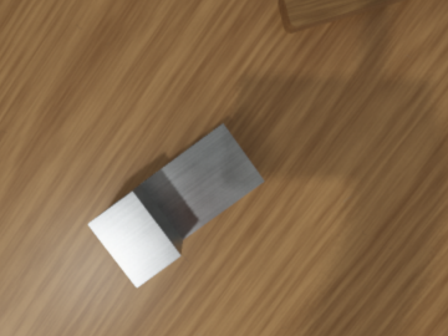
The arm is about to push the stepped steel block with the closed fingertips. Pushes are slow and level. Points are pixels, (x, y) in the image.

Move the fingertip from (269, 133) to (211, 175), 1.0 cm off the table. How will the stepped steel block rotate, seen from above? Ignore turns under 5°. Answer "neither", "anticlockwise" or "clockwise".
neither
